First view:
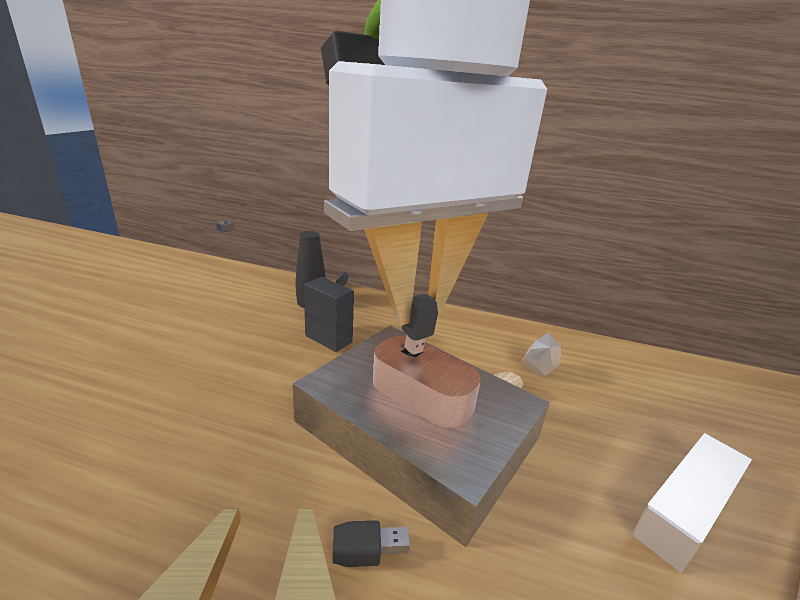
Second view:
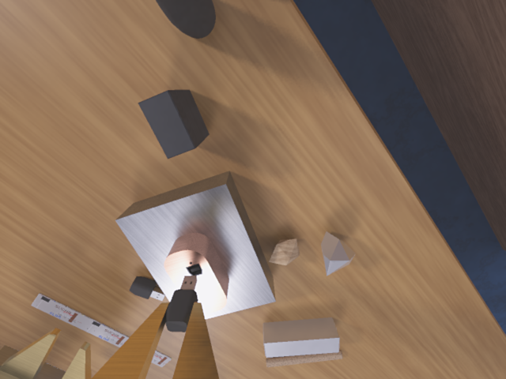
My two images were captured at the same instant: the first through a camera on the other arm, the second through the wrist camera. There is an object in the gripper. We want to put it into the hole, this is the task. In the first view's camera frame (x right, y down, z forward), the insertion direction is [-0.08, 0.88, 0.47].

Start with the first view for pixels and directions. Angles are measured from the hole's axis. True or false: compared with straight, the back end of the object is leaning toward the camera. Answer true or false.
true
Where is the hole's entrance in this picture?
(412, 351)
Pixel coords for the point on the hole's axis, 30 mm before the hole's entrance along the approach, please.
(418, 302)
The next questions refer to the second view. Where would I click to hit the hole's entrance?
(195, 270)
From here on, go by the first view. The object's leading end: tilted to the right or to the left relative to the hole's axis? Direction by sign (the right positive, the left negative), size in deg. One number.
-3
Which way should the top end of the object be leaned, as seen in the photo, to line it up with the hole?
Left
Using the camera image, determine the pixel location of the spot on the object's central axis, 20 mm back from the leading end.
(420, 318)
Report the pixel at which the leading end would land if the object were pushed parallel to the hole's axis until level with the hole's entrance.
(413, 355)
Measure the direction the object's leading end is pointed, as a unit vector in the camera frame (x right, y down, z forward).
[-0.12, 0.81, 0.57]
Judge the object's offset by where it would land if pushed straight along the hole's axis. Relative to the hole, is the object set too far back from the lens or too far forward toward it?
Too far forward toward the lens, 3.9 mm.
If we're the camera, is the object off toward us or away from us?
toward us
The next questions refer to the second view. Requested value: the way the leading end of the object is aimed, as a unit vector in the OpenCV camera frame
[0.03, -0.50, 0.86]
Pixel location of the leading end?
(191, 279)
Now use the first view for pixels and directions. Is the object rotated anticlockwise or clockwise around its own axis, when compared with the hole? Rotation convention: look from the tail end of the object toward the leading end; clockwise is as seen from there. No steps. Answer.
clockwise
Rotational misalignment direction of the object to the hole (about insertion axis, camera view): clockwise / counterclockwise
clockwise
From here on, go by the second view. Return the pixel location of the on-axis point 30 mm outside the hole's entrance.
(182, 309)
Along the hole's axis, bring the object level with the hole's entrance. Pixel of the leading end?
(192, 274)
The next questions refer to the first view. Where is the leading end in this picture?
(414, 349)
